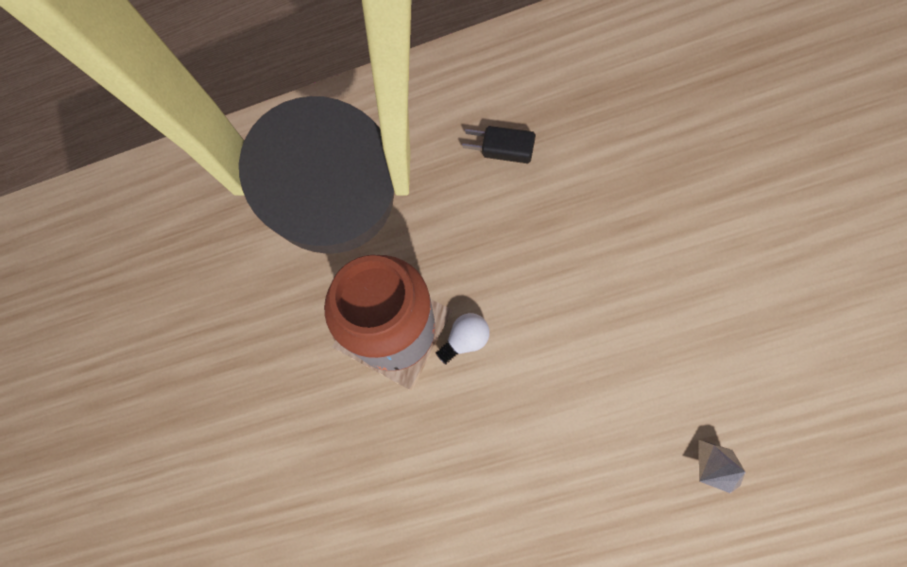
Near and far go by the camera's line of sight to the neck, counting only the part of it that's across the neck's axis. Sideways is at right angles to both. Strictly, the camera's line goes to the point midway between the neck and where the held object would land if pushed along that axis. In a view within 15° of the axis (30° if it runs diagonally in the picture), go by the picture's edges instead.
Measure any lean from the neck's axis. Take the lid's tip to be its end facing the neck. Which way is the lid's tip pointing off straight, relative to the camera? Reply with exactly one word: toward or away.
away
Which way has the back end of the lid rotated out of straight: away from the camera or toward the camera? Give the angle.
Toward the camera, 18.9°
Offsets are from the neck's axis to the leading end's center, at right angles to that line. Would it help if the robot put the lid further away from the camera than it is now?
No
